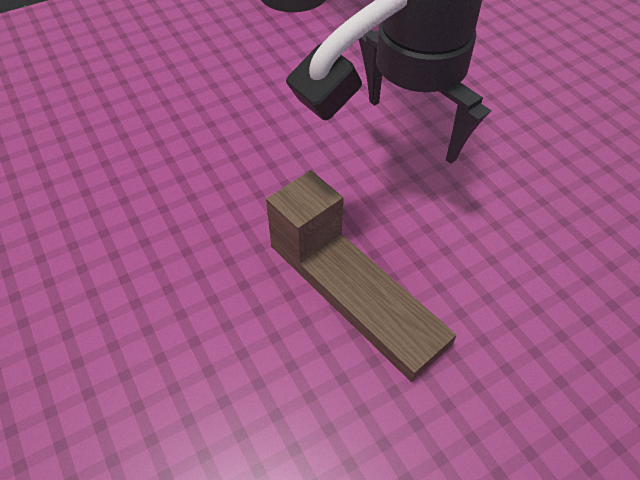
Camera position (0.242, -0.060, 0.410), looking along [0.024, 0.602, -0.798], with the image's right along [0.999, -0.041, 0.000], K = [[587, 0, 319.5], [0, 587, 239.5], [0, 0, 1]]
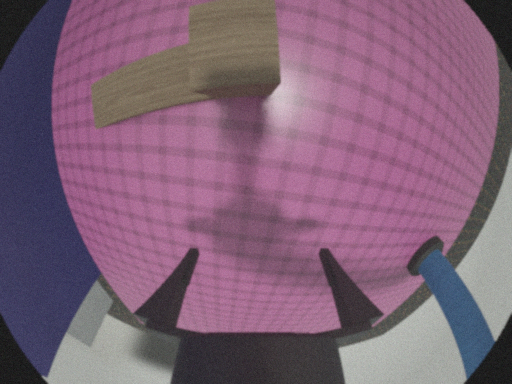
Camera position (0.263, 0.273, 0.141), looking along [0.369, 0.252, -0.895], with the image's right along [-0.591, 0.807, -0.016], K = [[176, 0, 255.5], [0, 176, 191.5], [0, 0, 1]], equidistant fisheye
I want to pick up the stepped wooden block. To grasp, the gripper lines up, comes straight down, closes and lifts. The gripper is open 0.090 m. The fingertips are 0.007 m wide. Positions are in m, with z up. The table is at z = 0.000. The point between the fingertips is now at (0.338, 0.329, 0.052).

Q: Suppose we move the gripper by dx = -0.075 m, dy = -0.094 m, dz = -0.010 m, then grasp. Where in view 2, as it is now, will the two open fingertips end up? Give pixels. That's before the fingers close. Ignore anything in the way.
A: (137, 89) and (284, 72)

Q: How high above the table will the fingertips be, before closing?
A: 0.042 m

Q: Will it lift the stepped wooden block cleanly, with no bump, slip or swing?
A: Yes

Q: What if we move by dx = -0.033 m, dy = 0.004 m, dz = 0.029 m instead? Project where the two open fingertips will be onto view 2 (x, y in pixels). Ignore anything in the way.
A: (215, 259) and (373, 251)

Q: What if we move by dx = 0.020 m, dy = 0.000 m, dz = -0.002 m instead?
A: (190, 260) and (300, 263)
